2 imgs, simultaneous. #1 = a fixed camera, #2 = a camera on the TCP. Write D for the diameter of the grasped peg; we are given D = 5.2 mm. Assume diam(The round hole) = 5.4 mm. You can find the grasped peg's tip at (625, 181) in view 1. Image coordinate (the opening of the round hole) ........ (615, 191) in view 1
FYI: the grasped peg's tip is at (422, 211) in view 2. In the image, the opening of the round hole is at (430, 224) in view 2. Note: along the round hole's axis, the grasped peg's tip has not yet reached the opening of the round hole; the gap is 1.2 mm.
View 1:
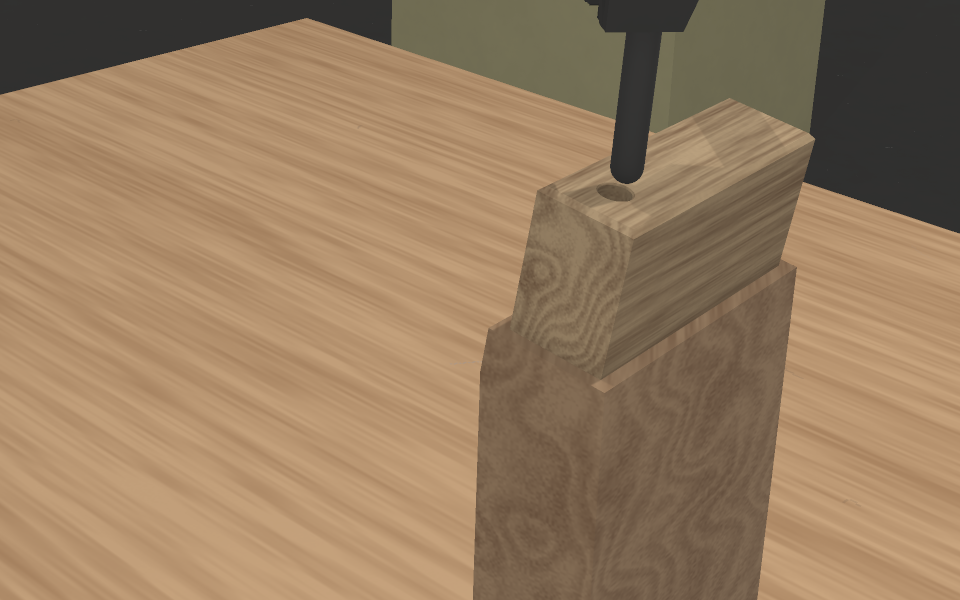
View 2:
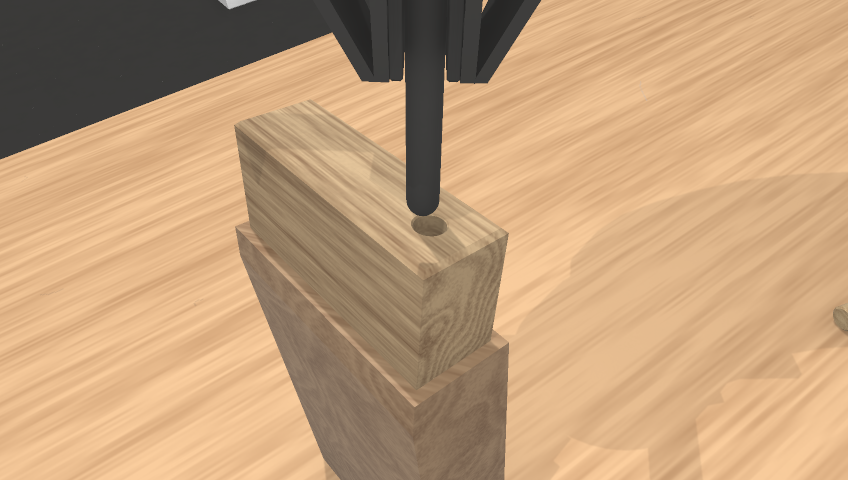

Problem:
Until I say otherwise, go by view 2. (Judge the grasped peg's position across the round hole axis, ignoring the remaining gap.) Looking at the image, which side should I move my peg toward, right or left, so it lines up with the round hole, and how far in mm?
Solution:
Right, 1.3 mm
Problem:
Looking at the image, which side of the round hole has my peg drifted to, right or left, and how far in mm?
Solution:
Left, 1.3 mm
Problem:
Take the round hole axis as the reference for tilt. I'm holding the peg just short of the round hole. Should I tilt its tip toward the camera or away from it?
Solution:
Toward the camera.
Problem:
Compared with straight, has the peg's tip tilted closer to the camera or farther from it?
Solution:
Farther from the camera.
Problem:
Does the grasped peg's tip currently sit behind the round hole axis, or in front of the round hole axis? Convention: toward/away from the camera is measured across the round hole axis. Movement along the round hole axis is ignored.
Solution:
Behind
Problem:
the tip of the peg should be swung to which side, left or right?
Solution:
left
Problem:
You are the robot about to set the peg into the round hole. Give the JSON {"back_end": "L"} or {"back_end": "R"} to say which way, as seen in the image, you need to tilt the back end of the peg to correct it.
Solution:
{"back_end": "R"}
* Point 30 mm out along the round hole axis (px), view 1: (657, 7)
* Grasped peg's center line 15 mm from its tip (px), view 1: (636, 90)
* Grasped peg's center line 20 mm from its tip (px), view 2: (424, 100)
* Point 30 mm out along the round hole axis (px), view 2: (442, 36)
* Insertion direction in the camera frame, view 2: [-0.05, 0.77, 0.63]
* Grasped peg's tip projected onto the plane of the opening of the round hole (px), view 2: (422, 217)
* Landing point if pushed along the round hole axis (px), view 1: (623, 188)
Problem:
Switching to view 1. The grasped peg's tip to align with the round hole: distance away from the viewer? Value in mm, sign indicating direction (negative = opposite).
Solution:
-1.7
